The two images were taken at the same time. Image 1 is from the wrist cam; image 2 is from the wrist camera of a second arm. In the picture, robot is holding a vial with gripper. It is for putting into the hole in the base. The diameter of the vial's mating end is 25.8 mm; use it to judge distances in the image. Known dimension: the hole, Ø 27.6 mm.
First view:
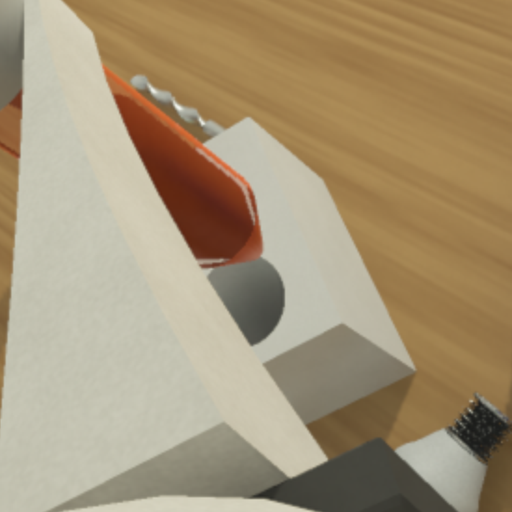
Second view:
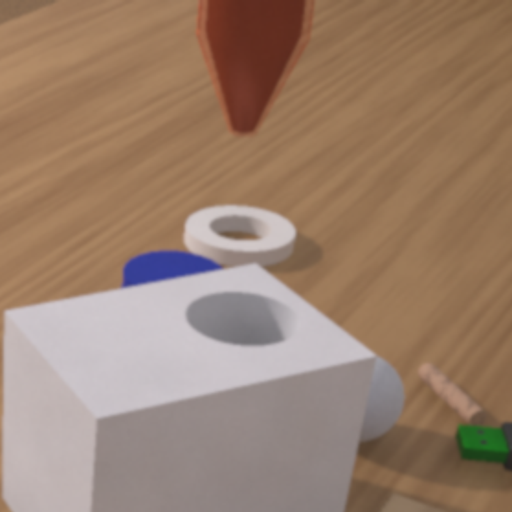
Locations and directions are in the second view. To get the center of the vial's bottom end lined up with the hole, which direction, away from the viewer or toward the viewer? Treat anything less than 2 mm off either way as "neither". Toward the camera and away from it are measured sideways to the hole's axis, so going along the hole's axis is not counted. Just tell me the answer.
toward

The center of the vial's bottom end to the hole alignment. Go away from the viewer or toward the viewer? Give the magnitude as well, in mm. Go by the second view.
22.0 mm toward

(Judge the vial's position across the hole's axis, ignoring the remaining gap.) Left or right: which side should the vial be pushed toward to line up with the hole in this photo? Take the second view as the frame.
right

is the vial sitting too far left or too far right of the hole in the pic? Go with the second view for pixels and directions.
too far left

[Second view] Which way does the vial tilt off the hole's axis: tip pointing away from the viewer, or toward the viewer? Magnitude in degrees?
1° away
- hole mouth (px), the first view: (241,300)
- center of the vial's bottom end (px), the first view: (252,248)
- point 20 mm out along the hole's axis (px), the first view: (208,280)
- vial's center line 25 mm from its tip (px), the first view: (204,214)
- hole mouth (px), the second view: (242,317)
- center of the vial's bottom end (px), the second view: (243,132)
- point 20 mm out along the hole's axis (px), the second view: (252,242)
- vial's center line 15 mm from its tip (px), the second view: (249,70)
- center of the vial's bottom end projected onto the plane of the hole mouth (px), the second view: (225,275)
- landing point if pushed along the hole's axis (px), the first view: (314,291)

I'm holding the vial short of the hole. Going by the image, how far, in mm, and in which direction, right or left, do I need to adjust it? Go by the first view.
22.6 mm, left
